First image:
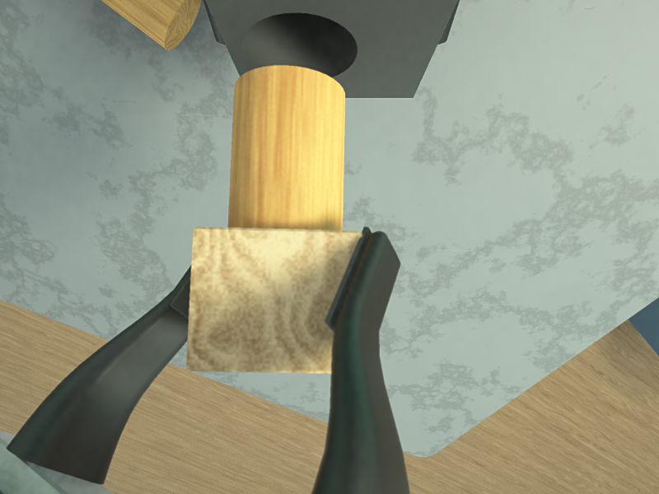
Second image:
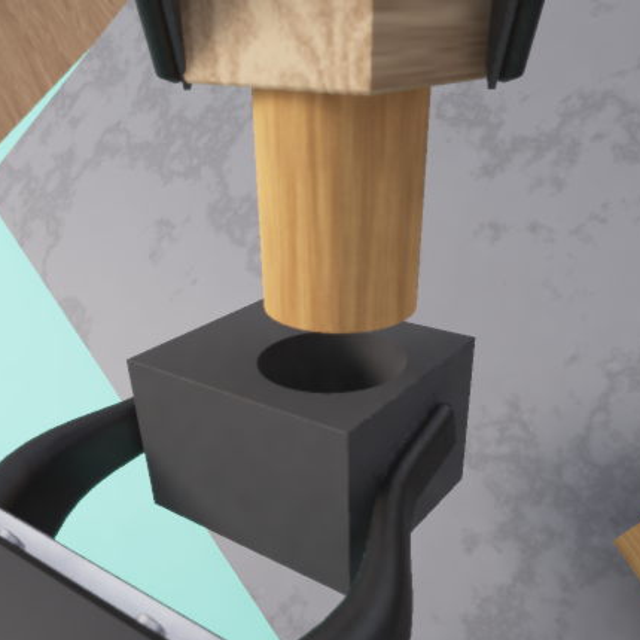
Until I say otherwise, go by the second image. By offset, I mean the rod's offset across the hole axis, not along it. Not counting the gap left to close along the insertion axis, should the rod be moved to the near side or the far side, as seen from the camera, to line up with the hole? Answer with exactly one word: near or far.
far
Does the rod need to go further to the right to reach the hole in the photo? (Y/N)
N
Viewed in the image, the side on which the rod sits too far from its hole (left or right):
Right
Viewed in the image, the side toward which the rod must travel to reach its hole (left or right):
Left
